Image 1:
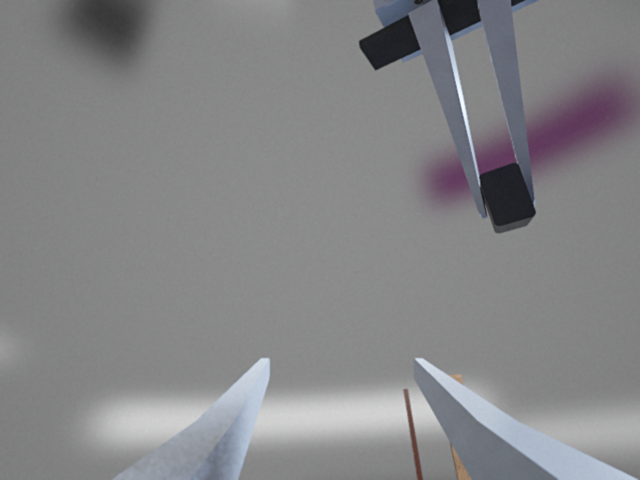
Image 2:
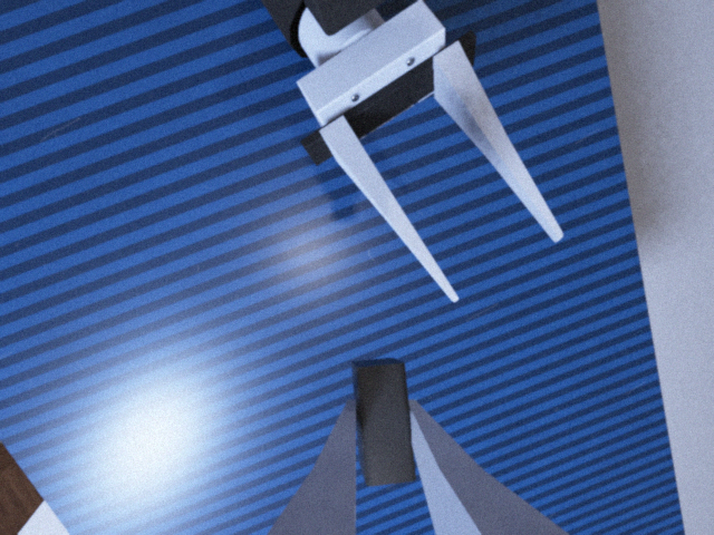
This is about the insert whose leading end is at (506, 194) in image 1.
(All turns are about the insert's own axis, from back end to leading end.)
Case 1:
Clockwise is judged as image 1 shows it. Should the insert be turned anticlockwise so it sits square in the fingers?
no
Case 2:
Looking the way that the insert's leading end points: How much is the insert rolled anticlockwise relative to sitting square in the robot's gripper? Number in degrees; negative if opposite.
-5
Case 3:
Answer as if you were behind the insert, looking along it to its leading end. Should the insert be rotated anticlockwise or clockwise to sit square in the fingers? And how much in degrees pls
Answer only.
anticlockwise, 5 degrees
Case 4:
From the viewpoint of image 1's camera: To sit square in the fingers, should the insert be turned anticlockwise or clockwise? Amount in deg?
clockwise, 5 degrees
